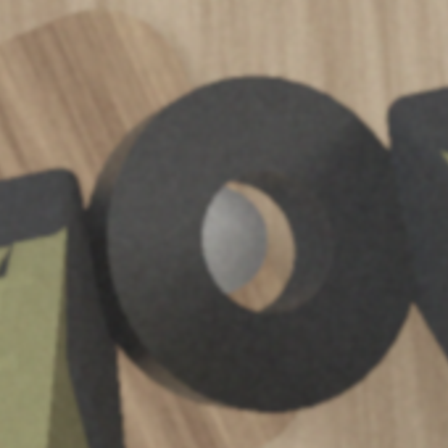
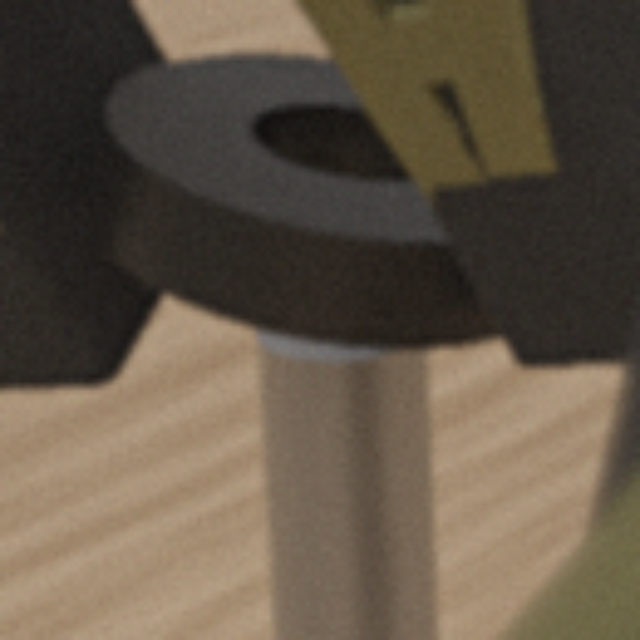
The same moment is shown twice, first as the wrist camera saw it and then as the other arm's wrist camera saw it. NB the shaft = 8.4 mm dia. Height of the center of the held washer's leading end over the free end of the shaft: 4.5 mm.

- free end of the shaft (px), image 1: (213, 240)
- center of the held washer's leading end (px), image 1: (233, 248)
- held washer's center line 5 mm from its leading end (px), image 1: (265, 242)
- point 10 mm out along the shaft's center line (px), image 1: (248, 235)
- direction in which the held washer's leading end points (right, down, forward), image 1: [-0.23, 0.11, 0.97]
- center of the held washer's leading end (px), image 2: (333, 248)
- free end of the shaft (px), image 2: (342, 330)
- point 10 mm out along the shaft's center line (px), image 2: (333, 133)
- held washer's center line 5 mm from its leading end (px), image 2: (349, 153)
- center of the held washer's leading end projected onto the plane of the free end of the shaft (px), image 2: (337, 336)
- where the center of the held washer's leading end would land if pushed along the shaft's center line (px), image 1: (218, 250)
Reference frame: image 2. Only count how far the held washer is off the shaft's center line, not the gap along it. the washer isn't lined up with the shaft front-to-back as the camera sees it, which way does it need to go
back, away from the camera
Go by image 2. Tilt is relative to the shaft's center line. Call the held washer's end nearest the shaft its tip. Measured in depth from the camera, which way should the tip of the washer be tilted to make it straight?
Toward the camera
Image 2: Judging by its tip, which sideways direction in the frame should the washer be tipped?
Right
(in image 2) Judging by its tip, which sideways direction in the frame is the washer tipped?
Left
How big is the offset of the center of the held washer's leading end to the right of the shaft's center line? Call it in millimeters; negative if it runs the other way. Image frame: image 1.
0.4
